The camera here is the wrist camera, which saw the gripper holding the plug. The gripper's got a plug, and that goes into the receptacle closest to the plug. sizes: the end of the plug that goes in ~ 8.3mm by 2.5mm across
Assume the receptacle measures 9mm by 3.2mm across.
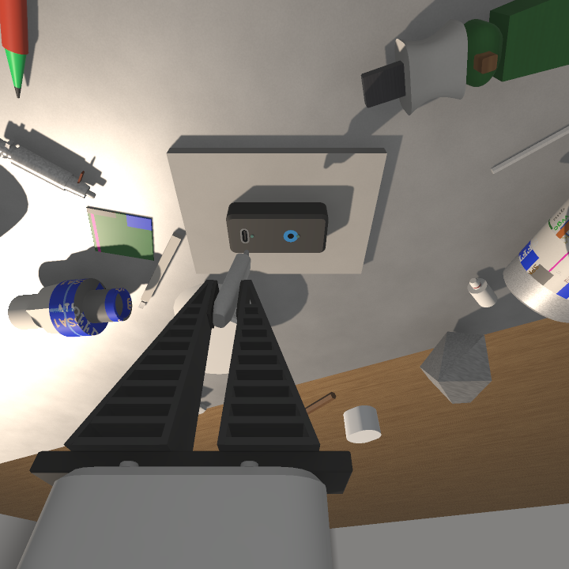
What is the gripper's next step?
Tilt the plug's back end 11° right and 2° to the near side, pivoting on its tip. Twist it 7° counterclockwise, as seen from its back end. Move the plug 2.6 mm left and 5.8 mm to the far side. Then guide it straight in.
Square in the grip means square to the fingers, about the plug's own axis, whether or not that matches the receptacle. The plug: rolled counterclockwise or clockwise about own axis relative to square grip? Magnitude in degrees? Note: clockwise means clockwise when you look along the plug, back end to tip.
7° clockwise
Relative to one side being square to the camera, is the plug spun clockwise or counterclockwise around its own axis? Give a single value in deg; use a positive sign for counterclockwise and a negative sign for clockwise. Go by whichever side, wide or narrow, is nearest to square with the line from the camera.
15
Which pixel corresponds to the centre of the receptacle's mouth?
[244, 236]
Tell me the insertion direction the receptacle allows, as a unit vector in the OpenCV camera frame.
[0.00, -0.70, 0.72]
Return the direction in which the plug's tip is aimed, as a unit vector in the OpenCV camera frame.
[0.19, -0.69, 0.70]
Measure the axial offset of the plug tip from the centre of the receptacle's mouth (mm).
24.8
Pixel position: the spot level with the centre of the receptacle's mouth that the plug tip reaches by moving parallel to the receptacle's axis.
[250, 229]
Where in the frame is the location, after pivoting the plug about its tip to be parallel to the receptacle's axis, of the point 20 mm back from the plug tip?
[243, 280]
